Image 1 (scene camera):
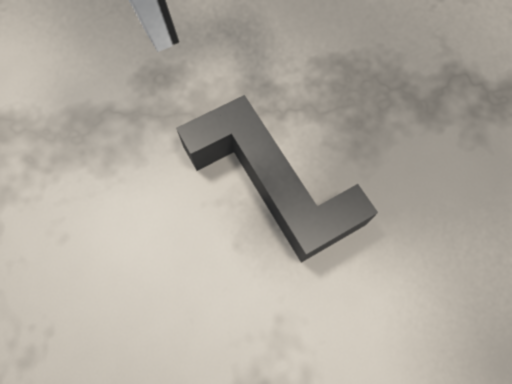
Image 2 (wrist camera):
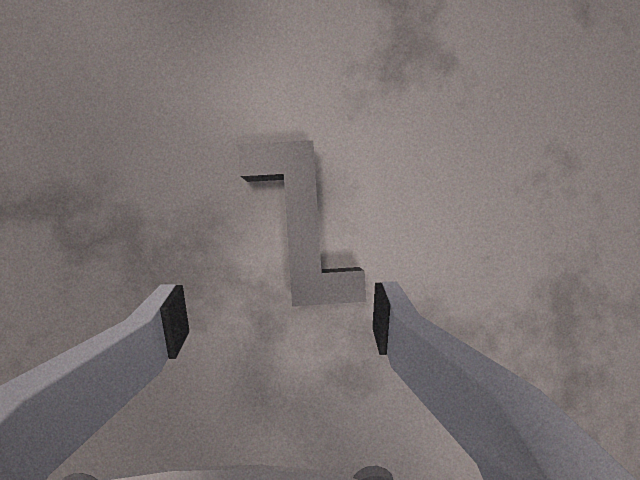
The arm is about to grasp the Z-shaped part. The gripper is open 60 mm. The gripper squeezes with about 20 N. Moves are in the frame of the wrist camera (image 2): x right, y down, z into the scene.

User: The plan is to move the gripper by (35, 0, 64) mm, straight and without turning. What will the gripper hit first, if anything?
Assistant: Nothing

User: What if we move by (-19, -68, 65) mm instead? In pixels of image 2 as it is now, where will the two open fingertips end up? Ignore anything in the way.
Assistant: (194, 145) and (316, 145)

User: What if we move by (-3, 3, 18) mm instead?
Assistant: (195, 308) and (358, 305)

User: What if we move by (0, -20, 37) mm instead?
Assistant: (218, 244) and (360, 243)

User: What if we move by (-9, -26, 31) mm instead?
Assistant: (191, 230) and (340, 229)

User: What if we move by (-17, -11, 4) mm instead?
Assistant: (139, 271) and (320, 269)

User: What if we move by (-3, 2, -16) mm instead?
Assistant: (154, 325) and (369, 322)

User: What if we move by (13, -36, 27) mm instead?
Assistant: (243, 203) and (395, 202)

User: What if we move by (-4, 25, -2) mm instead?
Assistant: (172, 389) and (361, 385)
